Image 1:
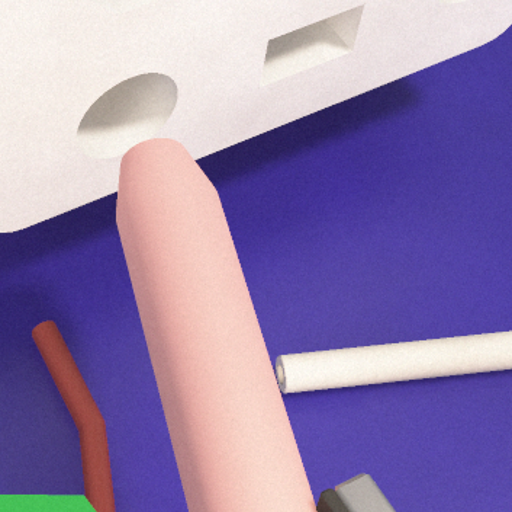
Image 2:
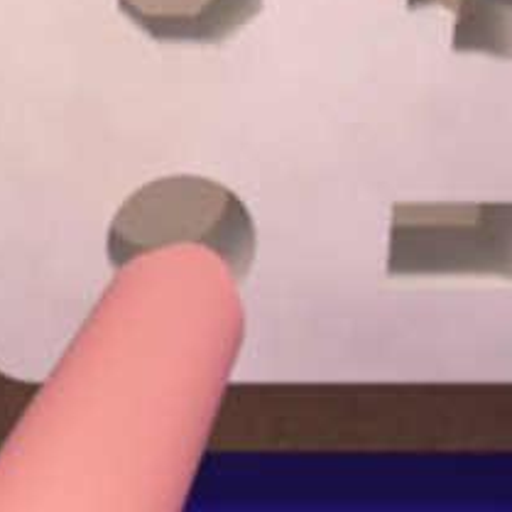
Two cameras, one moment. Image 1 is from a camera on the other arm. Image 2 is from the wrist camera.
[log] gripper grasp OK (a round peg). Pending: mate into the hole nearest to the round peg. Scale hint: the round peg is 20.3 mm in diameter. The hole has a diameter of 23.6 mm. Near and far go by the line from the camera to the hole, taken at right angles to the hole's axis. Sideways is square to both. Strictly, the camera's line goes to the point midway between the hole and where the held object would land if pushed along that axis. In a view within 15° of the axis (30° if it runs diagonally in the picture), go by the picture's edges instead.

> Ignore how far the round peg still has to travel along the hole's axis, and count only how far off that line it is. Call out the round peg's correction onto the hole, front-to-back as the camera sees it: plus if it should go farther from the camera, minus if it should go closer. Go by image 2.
-2 mm

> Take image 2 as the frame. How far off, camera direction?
2 mm too far from the camera.

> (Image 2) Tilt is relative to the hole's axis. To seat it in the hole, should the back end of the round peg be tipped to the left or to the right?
right

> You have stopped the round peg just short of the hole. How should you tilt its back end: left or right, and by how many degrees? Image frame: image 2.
Right, 17°

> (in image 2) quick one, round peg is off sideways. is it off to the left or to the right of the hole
to the left

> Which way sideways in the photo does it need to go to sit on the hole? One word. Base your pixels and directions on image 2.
right

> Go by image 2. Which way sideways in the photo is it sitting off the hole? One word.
left

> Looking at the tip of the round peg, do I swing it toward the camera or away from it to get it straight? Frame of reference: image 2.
Toward

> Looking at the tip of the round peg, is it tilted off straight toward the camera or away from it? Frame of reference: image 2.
Away

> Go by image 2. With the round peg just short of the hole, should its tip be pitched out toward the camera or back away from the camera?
Out toward the camera
